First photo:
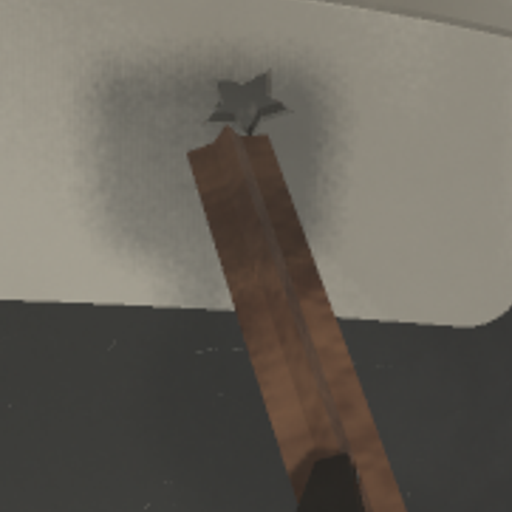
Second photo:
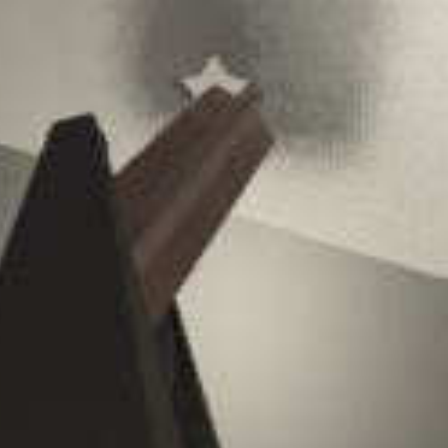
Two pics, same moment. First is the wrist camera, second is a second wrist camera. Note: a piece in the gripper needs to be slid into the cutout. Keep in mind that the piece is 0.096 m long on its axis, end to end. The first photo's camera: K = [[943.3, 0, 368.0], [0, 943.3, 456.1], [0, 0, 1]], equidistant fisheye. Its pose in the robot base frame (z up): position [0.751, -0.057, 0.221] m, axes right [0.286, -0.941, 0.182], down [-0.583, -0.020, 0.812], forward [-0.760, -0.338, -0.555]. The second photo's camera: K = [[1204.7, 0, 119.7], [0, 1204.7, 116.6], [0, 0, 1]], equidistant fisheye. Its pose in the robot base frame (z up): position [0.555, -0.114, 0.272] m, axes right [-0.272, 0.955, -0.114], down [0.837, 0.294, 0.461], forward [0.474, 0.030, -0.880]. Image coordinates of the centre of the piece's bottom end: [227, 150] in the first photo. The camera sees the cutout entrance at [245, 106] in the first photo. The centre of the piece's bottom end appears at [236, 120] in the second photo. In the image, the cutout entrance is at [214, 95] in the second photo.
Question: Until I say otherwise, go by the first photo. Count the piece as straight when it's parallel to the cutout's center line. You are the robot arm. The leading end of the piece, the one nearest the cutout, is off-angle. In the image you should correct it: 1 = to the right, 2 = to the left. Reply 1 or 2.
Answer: 1
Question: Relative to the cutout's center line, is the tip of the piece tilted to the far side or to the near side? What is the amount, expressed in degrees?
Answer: near side, 15°
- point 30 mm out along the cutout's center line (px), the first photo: [261, 204]
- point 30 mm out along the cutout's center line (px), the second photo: [205, 175]
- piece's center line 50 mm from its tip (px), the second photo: [174, 194]
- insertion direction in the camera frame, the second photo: [0.11, -0.46, 0.88]
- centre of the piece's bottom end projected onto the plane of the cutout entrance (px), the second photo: [238, 91]
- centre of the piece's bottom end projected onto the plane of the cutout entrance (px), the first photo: [222, 113]
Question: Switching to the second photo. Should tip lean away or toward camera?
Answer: toward
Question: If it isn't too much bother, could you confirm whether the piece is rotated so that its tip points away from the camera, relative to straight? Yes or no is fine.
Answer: Yes
